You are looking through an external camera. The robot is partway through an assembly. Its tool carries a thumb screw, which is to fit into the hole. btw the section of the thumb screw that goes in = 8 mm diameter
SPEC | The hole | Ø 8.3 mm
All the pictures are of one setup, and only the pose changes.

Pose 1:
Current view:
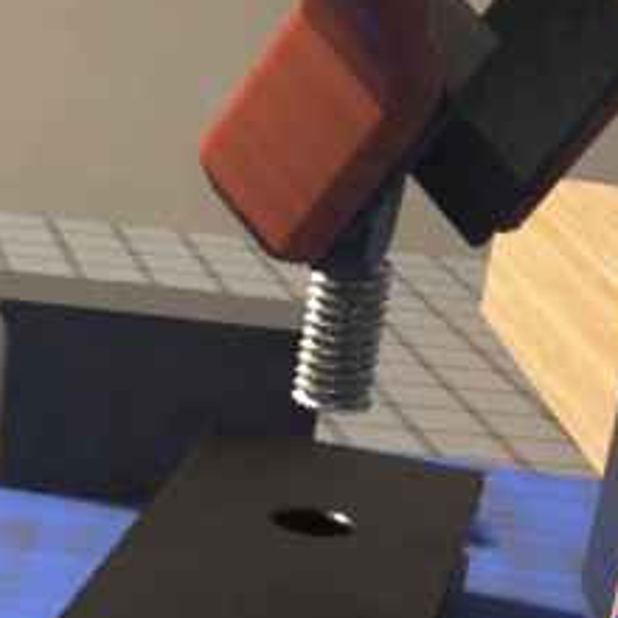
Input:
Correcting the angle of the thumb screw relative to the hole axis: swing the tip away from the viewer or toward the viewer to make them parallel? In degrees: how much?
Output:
0°
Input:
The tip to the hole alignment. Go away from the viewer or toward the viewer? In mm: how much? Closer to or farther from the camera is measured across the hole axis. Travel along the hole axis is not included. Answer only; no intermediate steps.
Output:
0 mm

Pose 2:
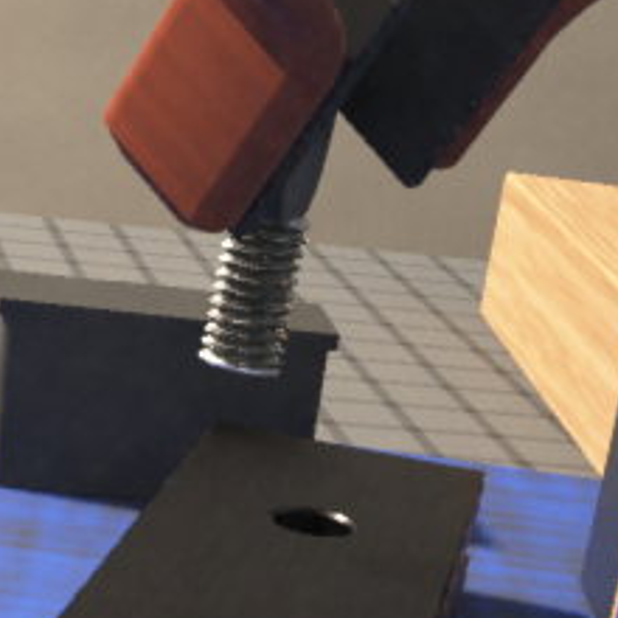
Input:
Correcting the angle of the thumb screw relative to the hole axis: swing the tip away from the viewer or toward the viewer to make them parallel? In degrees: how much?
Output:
5° away
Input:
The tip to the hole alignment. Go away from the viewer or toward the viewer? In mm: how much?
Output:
9 mm away

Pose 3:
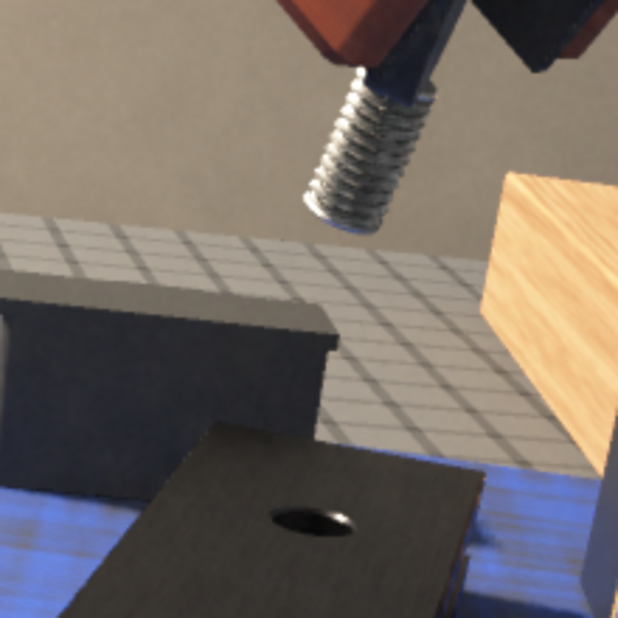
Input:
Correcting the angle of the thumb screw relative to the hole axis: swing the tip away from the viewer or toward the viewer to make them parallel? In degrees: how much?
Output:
10° toward
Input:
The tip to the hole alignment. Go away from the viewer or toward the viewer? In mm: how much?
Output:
1 mm toward

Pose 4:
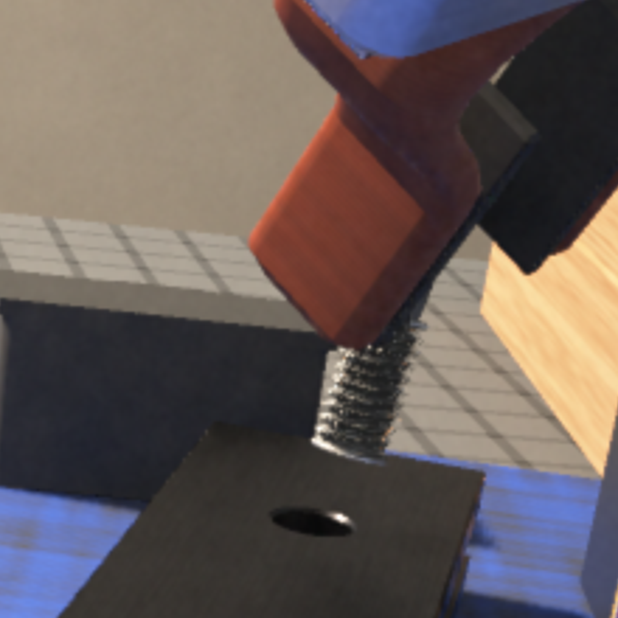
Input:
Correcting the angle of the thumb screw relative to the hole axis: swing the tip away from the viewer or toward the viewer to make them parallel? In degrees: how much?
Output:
11° away
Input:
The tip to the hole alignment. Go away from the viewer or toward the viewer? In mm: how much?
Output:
2 mm away

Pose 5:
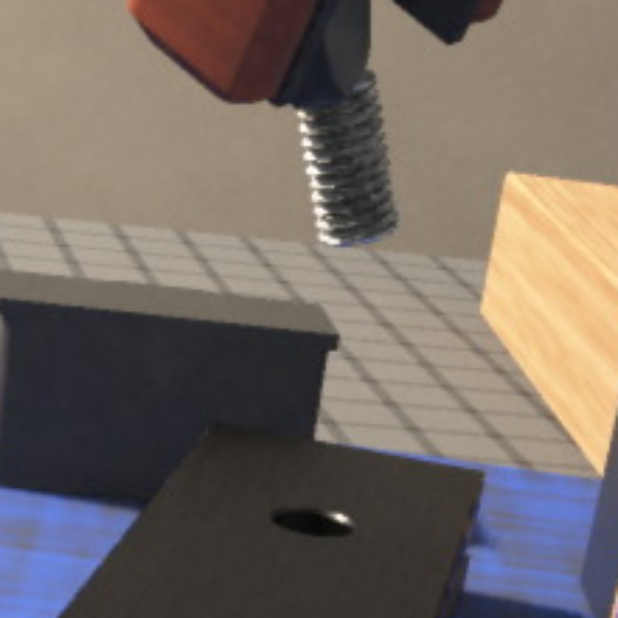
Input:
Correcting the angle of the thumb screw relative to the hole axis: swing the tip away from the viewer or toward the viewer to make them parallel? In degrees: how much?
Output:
8° toward
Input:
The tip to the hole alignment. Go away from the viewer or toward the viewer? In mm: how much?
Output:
2 mm away
